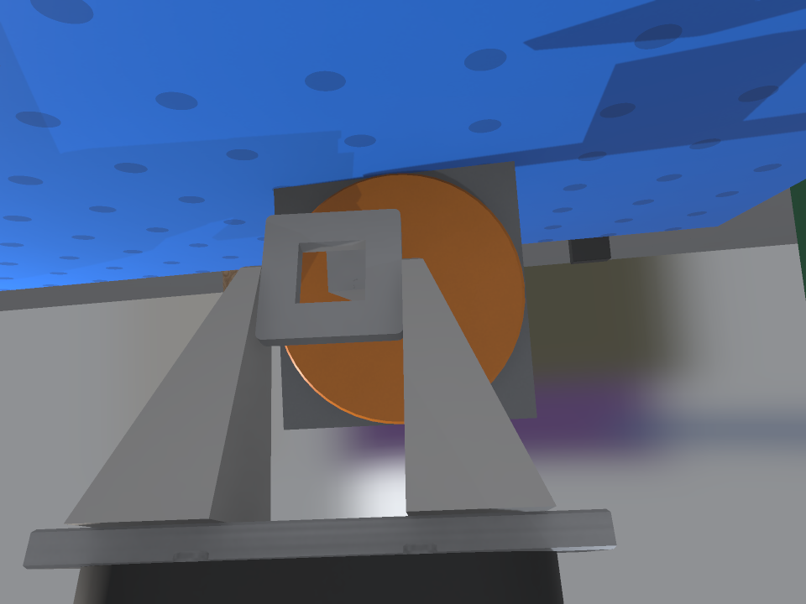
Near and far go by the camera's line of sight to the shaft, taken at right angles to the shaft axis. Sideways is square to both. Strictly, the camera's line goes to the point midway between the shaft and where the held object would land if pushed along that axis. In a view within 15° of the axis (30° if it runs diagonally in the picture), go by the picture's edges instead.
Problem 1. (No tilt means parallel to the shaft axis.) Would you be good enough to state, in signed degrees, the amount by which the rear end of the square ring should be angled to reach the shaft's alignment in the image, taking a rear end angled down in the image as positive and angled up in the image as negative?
+21°

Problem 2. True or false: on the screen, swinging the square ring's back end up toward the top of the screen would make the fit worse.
True

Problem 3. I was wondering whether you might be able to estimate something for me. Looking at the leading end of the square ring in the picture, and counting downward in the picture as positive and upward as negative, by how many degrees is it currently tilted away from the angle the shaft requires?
+21°

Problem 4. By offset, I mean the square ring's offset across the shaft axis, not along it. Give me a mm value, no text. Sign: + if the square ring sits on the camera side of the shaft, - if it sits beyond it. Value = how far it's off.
2

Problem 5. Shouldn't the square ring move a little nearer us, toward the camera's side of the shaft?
No

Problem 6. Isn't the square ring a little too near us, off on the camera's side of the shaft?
Yes

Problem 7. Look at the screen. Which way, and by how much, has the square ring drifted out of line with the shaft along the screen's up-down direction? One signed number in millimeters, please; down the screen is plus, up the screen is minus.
+5 mm

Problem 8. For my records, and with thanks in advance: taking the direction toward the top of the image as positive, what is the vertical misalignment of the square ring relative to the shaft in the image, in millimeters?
-5 mm
